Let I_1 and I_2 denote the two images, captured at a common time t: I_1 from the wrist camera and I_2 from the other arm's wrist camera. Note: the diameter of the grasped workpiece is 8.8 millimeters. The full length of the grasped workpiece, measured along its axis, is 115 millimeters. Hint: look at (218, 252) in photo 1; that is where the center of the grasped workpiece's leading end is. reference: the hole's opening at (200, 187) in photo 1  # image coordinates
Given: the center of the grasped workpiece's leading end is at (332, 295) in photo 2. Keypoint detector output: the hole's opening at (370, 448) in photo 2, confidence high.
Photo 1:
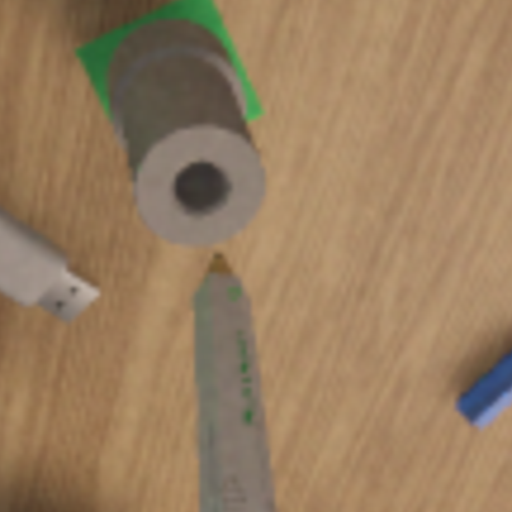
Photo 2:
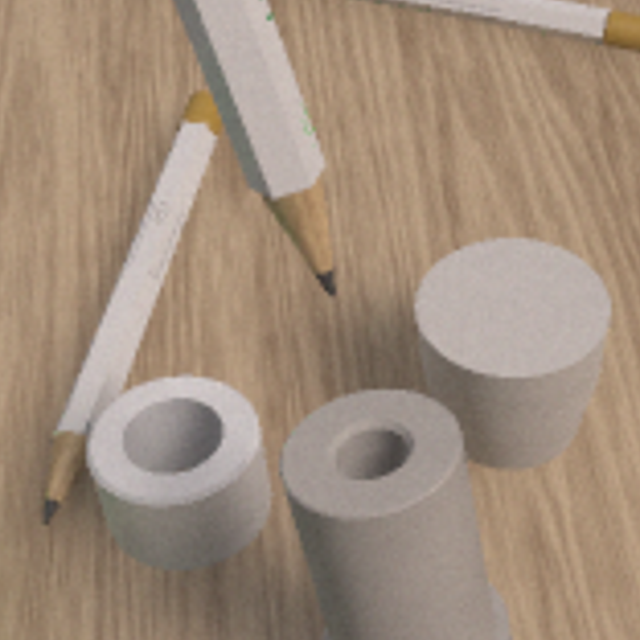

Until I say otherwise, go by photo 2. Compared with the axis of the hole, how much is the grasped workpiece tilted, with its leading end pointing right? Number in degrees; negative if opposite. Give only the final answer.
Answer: 5.8

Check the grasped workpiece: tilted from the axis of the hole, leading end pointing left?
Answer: no

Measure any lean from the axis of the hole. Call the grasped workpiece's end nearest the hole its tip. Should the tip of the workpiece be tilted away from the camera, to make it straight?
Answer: Yes

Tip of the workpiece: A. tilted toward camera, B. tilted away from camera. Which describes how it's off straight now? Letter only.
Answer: A

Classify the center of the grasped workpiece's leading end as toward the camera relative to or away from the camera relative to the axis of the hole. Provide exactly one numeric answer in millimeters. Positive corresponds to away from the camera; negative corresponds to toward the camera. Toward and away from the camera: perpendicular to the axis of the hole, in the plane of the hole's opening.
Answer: 0.0
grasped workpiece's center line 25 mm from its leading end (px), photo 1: (223, 321)
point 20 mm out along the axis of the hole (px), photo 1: (213, 236)
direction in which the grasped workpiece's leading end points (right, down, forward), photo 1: [0.04, -0.42, 0.91]
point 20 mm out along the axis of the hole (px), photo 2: (341, 331)
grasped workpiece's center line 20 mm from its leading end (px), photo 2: (278, 152)
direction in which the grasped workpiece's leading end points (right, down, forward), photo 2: [0.16, 0.74, 0.65]
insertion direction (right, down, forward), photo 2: [0.05, 0.74, 0.67]
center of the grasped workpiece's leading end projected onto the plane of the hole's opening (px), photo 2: (370, 448)
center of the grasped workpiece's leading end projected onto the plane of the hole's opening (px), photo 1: (200, 187)
